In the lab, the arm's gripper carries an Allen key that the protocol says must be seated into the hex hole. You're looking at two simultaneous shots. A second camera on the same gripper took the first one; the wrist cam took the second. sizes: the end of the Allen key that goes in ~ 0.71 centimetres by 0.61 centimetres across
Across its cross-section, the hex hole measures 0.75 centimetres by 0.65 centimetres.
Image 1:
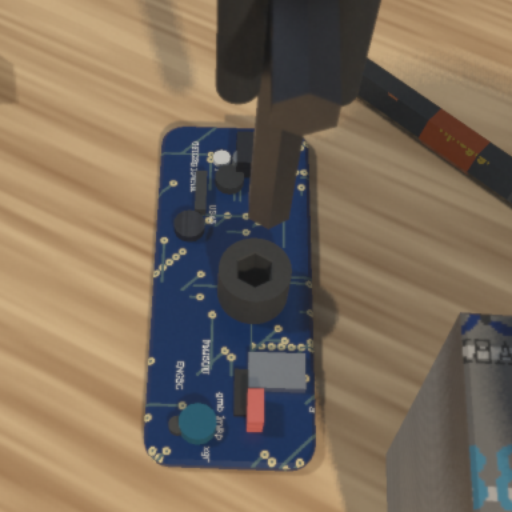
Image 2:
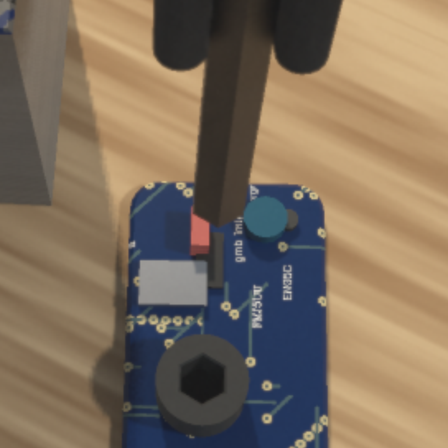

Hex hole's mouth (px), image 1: (255, 269)
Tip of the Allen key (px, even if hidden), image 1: (268, 209)
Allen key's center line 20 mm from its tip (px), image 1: (277, 140)
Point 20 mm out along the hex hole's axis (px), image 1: (262, 213)
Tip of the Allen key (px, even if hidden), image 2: (218, 203)
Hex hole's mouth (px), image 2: (202, 379)
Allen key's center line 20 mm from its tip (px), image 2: (228, 118)
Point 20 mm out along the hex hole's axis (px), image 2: (207, 345)
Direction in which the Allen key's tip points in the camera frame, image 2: [0.01, 0.39, 0.92]
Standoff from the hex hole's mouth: 40 mm
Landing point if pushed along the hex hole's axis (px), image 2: (206, 299)
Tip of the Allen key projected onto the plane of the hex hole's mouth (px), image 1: (252, 327)
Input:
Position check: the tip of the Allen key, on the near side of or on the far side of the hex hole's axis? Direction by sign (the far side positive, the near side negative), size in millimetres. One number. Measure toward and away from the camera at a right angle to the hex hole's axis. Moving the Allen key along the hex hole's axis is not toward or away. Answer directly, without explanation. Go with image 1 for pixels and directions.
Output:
-13
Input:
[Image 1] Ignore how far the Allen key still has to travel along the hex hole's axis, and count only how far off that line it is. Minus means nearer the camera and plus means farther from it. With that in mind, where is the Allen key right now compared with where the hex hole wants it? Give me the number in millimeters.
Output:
-13 mm
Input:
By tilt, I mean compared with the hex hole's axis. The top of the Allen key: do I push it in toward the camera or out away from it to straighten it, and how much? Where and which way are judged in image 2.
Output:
In toward the camera, 6 degrees
